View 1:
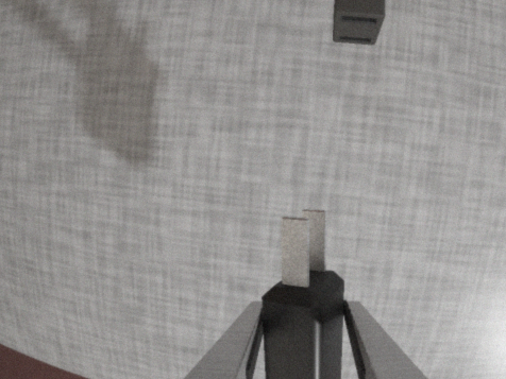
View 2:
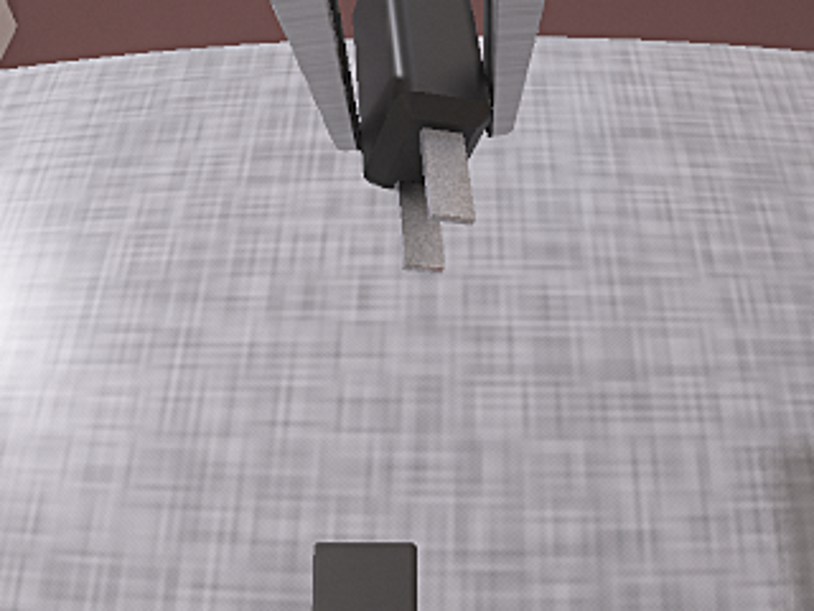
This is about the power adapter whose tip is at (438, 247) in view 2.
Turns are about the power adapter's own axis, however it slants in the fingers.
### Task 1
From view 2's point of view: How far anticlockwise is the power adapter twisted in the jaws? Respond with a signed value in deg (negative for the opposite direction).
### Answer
-21
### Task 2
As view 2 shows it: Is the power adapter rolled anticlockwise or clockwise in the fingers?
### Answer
clockwise
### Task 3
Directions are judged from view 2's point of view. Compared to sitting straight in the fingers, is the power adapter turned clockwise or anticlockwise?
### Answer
clockwise
